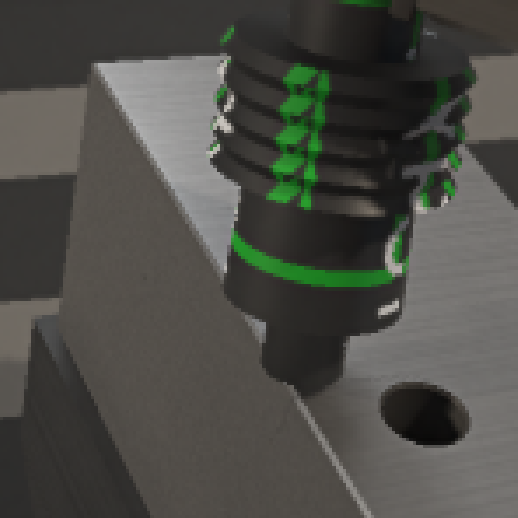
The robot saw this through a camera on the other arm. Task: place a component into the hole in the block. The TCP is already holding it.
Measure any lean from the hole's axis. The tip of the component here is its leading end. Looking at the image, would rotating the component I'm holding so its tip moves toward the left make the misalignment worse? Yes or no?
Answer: No
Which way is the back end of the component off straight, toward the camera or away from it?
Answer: Away from the camera, by 13.8°.
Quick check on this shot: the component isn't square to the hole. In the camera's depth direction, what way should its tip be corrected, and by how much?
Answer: Away from the camera, 13.8°
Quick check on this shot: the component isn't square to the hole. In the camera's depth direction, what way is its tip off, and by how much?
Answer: Toward the camera, 13.8°
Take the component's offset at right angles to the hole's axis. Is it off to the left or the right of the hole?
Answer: left
